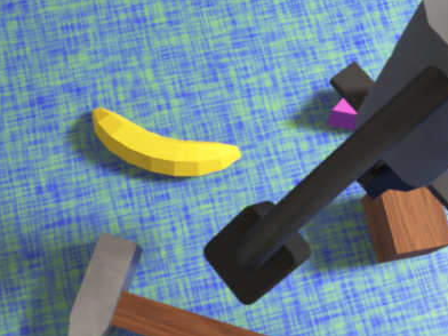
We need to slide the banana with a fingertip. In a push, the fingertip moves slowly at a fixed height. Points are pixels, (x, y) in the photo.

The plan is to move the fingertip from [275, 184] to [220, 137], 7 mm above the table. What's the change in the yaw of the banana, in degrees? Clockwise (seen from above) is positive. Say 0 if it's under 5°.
-18
